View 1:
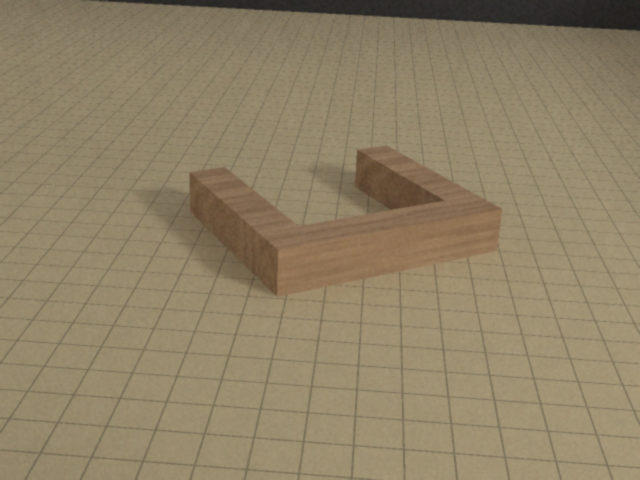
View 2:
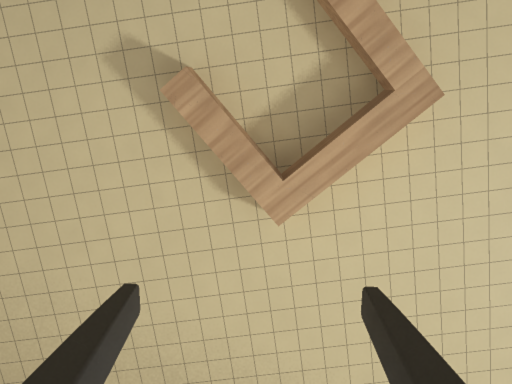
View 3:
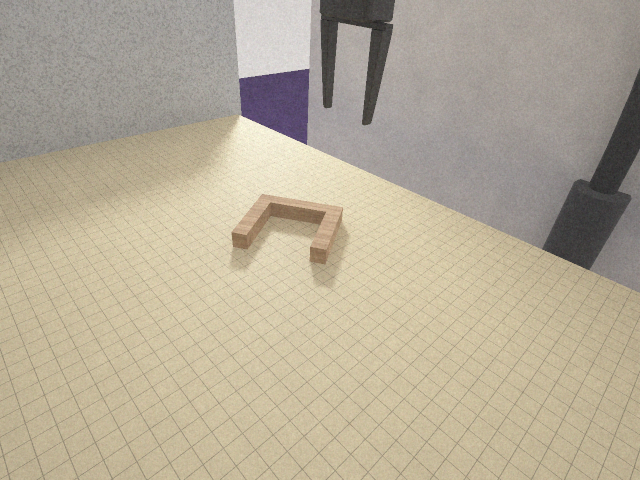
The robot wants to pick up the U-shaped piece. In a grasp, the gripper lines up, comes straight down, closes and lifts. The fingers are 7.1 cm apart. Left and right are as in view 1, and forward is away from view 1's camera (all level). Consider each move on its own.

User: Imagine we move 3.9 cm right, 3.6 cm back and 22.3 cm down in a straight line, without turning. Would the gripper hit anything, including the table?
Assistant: Yes

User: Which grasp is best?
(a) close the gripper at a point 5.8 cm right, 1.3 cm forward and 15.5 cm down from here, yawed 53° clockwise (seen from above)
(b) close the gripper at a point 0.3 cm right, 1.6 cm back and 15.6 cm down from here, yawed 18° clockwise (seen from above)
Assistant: (a)

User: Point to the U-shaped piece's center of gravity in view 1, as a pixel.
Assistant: (351, 218)

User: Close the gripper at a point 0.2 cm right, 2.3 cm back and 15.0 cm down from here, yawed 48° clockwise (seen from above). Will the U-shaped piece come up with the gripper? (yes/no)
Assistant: no

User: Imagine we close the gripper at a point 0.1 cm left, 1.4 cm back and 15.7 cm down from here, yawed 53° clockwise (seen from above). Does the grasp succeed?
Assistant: No

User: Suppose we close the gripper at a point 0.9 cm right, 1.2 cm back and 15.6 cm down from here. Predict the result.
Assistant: It slips out as the fingers close.

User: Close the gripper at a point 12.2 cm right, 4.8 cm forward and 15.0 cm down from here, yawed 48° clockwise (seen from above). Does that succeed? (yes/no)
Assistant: no

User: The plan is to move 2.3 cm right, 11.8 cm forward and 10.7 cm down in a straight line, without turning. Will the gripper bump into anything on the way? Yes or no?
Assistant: No

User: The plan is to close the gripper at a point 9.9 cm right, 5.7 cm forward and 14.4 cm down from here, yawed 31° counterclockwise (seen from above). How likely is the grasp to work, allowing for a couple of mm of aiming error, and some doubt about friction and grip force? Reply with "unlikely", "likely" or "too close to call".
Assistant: too close to call

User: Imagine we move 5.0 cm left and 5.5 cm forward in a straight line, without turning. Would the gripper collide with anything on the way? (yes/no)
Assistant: no
